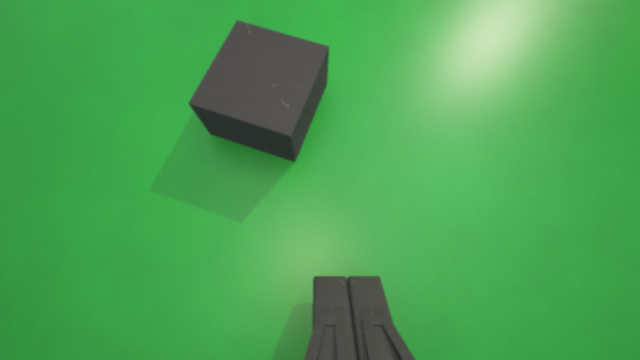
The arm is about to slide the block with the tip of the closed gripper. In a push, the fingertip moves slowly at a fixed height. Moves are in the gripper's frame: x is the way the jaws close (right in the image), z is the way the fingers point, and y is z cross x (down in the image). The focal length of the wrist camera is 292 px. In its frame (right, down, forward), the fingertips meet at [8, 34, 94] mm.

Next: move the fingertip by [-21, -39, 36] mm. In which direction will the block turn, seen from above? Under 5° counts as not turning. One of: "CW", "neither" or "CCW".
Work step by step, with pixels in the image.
The push goes from [346, 284] to [286, 135].
In the image, it goes mostly up.
The center of mass is at [266, 92]. Projected to the push's height, it's at [268, 100].
The push's line passes through the center of mass.
Pushing up, through the center of mass, slides it with almost no turn.
Answer: neither

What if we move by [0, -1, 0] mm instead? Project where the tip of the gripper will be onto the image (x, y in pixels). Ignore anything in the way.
[346, 283]

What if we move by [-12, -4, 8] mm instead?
[309, 257]

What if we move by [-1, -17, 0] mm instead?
[346, 238]

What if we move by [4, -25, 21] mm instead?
[354, 186]
